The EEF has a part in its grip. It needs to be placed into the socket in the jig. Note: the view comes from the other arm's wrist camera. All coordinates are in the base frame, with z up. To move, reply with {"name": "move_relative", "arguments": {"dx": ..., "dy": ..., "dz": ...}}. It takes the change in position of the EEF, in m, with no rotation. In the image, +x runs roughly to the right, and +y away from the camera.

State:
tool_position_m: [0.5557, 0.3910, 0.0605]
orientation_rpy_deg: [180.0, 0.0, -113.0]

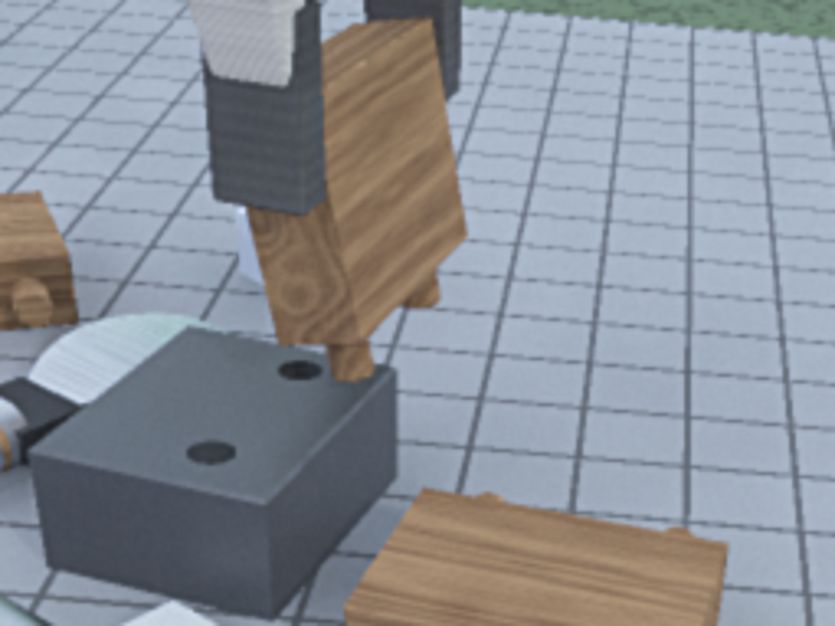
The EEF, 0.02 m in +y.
{"name": "move_relative", "arguments": {"dx": 0.0000, "dy": 0.0200, "dz": 0.0000}}
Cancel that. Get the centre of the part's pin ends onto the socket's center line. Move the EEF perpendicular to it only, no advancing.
{"name": "move_relative", "arguments": {"dx": -0.0233, "dy": -0.0236, "dz": 0.0000}}
